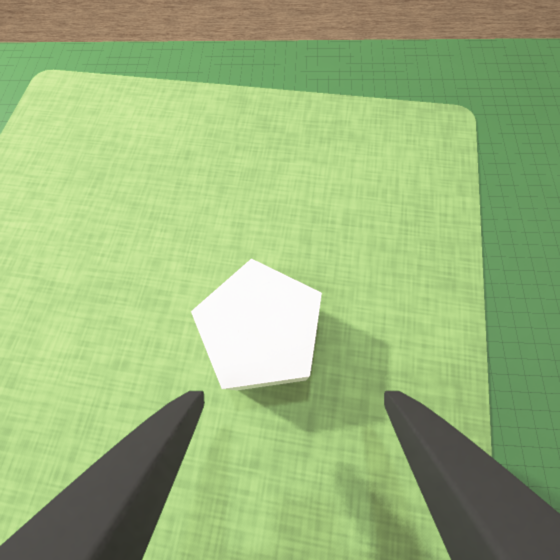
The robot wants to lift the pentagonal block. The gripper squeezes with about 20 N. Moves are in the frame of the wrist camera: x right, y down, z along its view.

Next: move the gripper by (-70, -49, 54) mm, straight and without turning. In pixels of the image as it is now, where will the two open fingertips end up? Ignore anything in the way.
(101, 276) and (225, 274)

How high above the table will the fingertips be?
31 mm

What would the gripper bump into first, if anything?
The pentagonal block
